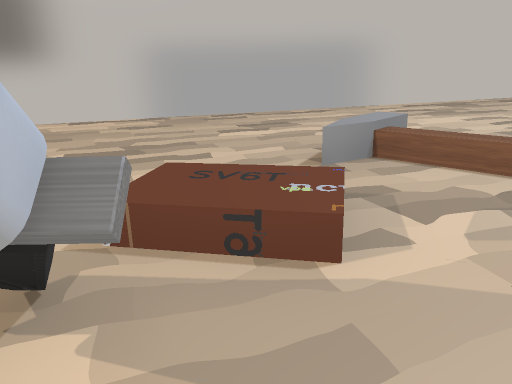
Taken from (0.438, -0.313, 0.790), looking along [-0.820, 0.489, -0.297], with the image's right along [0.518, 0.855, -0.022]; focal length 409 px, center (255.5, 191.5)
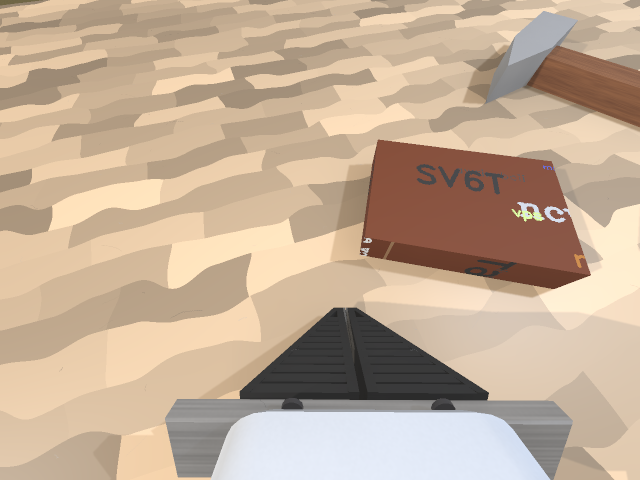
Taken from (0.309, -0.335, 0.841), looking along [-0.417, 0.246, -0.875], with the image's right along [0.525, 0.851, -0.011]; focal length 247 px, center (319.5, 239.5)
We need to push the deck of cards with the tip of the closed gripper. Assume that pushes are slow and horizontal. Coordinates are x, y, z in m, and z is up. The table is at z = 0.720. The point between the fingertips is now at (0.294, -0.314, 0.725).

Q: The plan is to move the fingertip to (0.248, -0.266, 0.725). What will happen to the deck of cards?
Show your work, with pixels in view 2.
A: The push goes from (344, 317) to (367, 202).
In view 2, it goes mostly up.
The center of mass is at (457, 207). Projected to the push's height, it's at (453, 212).
The push's line passes left of the center of mass.
Pushing up, left of the center of mass, turns it clockwise.
Answer: It slides, and turns clockwise by about 25° (seen from above).

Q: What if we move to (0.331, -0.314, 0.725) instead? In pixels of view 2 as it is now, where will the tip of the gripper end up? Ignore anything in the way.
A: (396, 397)
